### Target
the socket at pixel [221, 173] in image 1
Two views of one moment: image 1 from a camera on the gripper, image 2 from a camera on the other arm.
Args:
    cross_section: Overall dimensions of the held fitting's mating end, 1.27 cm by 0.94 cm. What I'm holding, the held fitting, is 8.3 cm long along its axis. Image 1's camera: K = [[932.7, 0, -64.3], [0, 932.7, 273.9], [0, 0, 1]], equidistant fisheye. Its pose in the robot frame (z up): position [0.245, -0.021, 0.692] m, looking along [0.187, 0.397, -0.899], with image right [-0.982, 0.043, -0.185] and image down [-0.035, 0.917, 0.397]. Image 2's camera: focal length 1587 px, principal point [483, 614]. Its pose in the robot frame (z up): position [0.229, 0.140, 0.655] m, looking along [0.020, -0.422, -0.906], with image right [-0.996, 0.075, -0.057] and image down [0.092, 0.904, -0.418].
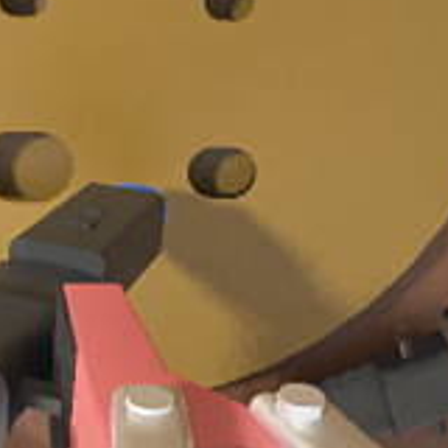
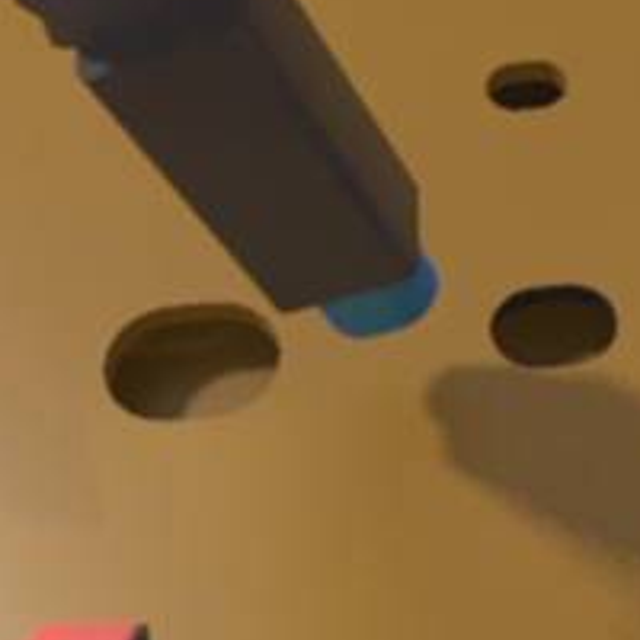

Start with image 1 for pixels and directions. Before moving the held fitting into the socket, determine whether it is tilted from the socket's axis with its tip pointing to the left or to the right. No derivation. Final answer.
right

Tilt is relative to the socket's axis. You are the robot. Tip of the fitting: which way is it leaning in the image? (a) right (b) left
a

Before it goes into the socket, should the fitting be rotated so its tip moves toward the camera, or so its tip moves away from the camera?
It should be rotated so its tip moves toward the camera.

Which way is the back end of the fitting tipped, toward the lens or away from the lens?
Toward the lens

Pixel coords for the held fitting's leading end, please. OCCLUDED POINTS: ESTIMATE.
[137, 206]

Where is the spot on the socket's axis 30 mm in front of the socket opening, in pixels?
[238, 223]

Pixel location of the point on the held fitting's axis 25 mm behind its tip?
[94, 246]

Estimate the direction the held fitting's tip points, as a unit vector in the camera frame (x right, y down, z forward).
[0.48, -0.34, 0.81]

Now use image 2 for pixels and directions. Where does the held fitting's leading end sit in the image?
[385, 299]

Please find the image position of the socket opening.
[553, 325]

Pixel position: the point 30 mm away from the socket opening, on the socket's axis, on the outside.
[548, 141]

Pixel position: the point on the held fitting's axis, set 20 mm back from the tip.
[295, 178]

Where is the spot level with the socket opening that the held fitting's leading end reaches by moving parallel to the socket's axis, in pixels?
[397, 367]

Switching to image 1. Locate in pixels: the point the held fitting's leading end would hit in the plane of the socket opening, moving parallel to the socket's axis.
[136, 186]

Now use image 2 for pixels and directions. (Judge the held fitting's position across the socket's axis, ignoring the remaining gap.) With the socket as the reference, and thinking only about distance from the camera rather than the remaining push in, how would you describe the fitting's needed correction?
Further from the camera

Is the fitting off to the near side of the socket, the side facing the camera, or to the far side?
near
